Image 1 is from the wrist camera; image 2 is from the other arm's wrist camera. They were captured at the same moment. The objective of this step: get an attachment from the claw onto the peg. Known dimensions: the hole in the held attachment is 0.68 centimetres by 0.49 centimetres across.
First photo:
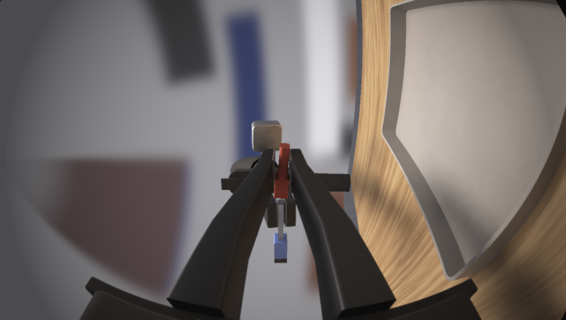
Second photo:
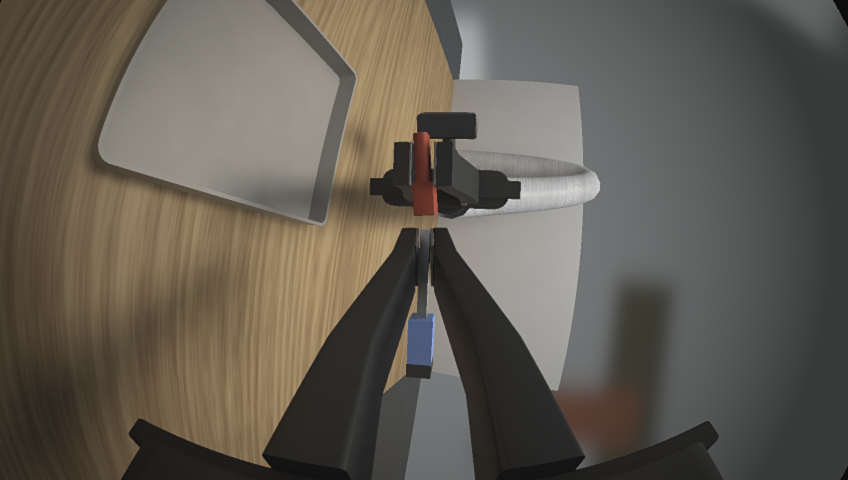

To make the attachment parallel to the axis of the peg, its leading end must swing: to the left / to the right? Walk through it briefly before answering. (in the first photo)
Leading end at (280, 194)
30 mm back along its center line: (284, 156)
If it were straight, that would be at (280, 158)
The difference has a component of 3.4 px to the right
At about 1.46 px/mm, that's 3.4 / 1.46 = 2.3 mm
Its back end leans asin(2.3 / 30) = 4° that way, so its leading end points to the left
Answer: Right
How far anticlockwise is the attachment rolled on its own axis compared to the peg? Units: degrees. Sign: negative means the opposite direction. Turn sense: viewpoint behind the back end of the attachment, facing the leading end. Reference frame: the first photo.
-2
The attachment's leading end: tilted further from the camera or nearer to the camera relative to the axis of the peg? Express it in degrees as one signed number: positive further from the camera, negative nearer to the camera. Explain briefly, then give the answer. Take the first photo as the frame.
If it were straight, the attachment would be seen about 54° from end-on
It's seen about 61° from end-on
Its back end leans 61 - 54 = 7° further from the camera, so its leading end points nearer to the camera
Answer: -7
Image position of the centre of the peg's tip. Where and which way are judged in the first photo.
(280, 202)
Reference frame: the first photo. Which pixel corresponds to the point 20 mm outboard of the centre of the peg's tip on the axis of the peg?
(280, 180)
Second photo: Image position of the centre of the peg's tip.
(425, 229)
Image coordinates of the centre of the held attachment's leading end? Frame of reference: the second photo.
(426, 214)
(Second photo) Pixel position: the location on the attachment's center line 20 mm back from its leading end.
(423, 172)
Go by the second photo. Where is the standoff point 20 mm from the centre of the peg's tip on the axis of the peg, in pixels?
(427, 187)
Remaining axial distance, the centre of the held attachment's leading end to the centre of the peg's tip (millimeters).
6.9 mm
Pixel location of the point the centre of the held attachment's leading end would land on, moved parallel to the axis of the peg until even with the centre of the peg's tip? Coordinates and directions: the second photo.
(425, 229)
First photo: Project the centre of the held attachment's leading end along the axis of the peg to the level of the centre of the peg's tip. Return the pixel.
(280, 201)
